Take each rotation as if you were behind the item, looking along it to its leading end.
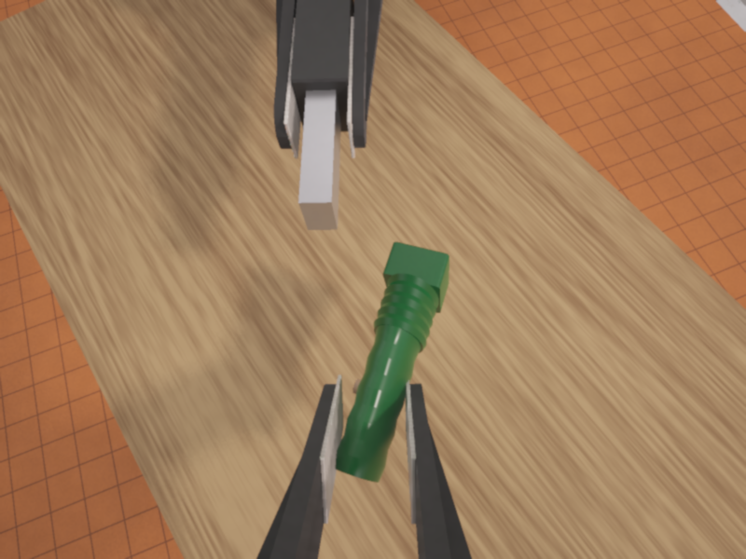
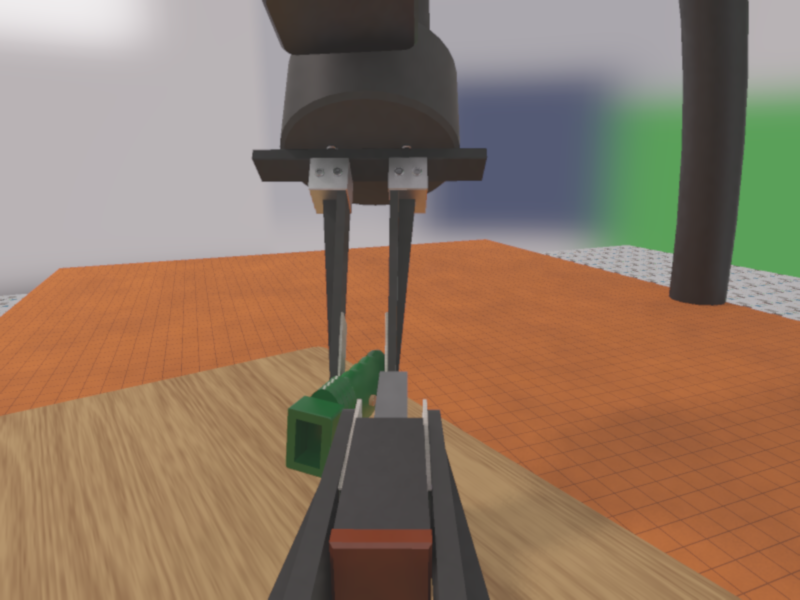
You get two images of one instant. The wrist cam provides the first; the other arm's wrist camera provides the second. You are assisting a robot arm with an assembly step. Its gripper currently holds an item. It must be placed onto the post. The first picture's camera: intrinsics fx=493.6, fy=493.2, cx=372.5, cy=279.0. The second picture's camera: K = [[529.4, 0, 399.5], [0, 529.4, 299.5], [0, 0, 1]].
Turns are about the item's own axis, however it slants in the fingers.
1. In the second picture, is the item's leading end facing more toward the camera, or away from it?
Toward
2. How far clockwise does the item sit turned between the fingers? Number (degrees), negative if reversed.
-6
